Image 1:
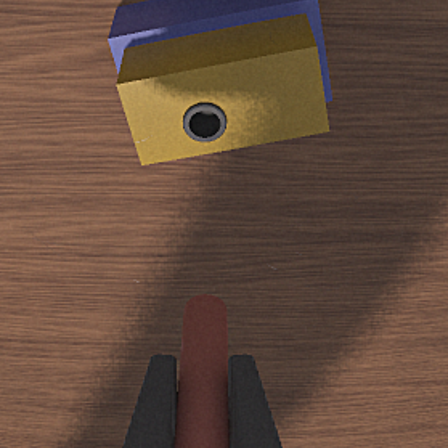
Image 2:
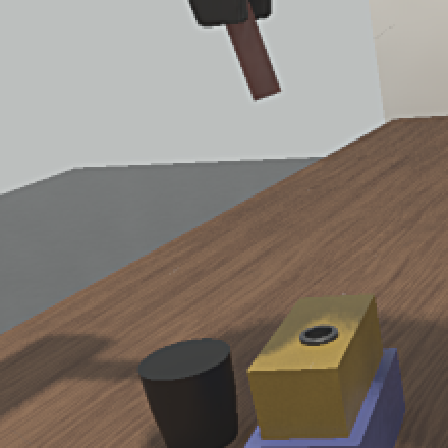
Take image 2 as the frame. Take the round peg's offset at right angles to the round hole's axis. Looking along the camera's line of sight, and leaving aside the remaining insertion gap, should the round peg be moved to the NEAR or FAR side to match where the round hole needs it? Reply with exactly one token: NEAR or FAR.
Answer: NEAR
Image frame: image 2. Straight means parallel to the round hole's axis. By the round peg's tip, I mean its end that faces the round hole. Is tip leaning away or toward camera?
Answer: toward
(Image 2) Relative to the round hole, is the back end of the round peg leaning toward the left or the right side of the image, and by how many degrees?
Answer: Toward the left side, 10.4 degrees
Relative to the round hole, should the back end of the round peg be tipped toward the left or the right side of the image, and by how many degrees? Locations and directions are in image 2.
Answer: Toward the right side, 10.4 degrees
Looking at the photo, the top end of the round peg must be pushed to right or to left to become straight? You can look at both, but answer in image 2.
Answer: right
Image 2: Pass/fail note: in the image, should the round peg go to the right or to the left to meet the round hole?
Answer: To the right
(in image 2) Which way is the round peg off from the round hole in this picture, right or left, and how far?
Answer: Left, 3 mm
